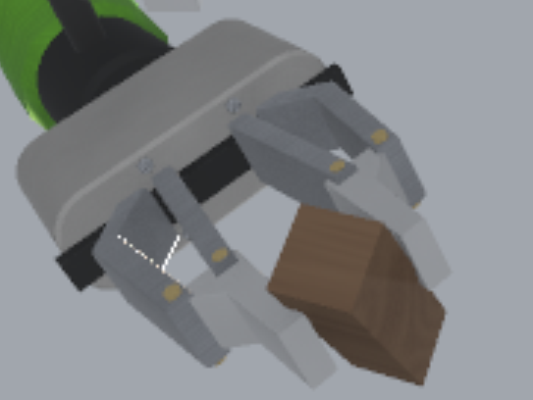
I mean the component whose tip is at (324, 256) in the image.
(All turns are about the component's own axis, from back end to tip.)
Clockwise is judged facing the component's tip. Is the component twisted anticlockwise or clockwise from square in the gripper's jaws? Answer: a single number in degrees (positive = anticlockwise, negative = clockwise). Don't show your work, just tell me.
29
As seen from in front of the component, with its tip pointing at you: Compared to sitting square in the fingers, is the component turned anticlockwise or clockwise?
anticlockwise
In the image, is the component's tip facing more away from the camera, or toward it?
toward
